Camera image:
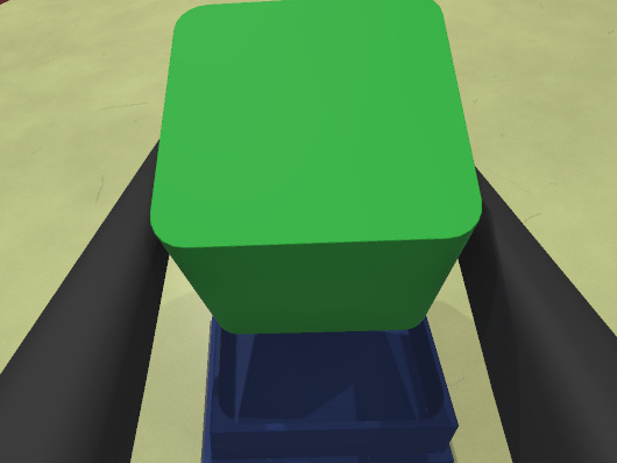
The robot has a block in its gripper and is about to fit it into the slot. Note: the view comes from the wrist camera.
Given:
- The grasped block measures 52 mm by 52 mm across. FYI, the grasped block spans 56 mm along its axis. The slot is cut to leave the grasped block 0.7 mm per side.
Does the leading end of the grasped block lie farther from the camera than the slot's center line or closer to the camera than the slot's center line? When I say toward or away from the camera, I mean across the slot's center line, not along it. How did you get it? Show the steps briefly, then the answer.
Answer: Leading end at [317, 231], slot at [323, 320]
Gap along the axis ≈ 17.4 mm
Pushed straight in, it lands at [311, 274]
Its miss has a component of 43.4 px farther from the camera
Scale that way ≈ 2.96 px/mm
Offset = 43.4 / 2.96 = 14.7 mm
Answer: Farther
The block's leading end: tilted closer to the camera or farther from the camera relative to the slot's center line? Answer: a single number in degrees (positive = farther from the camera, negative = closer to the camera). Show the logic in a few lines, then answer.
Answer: If it were straight, the block would be seen about 44° from end-on
It's seen about 23° from end-on
Its back end leans 44 - 23 = 21° closer to the camera, so its leading end points farther from the camera
Answer: 21
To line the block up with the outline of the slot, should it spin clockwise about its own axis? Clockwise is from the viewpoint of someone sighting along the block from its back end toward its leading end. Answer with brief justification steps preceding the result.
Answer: Across its leading end, its midline runs from [219, 235] to [416, 228]
Matched to the slot, that would run from [219, 239] to [415, 224]
So it's rolled about 3° clockwise
Answer: No
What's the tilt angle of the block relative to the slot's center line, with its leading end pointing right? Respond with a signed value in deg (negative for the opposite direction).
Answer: 4
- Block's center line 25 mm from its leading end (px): [314, 187]
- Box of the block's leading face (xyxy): [213, 144, 430, 335]
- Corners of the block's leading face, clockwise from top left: [224, 152], [405, 144], [430, 329], [213, 335]
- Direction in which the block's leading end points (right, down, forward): [0.07, 0.50, 0.87]
